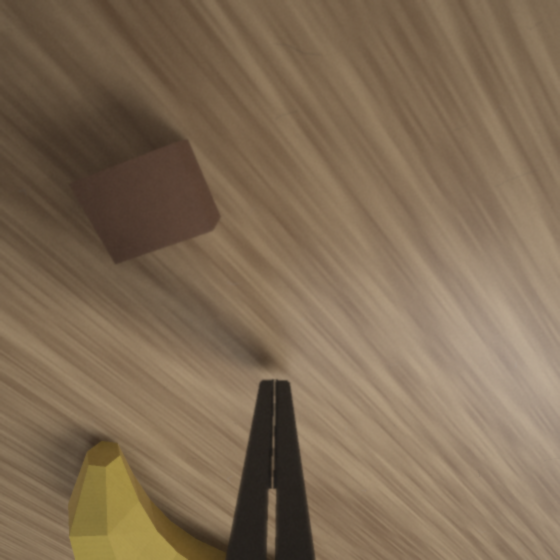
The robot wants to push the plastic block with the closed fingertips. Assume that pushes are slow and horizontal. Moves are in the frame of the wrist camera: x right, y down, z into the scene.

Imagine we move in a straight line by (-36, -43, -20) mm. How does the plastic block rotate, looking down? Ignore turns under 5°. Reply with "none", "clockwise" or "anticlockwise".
clockwise
